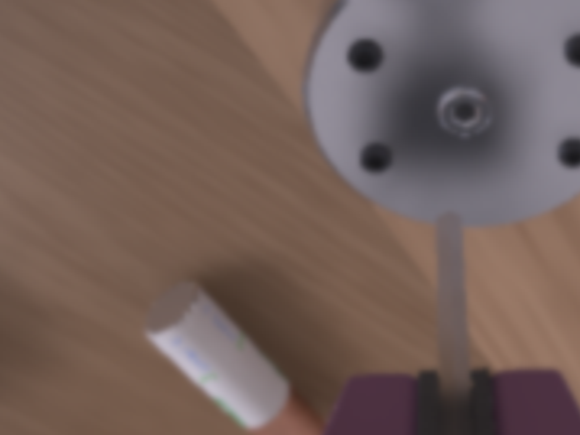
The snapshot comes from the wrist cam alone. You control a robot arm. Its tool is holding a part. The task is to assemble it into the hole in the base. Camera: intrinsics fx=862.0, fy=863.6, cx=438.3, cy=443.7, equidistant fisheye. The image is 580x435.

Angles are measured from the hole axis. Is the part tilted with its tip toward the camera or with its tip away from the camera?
It's tilted 3° with its tip away from the camera.

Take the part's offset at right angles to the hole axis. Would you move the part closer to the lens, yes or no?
No

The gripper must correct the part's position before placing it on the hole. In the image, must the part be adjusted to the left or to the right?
To the right

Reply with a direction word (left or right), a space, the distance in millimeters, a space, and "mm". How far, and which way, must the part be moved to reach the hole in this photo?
right 2.8 mm

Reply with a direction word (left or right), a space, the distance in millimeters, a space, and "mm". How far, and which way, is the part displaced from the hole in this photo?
left 2.8 mm
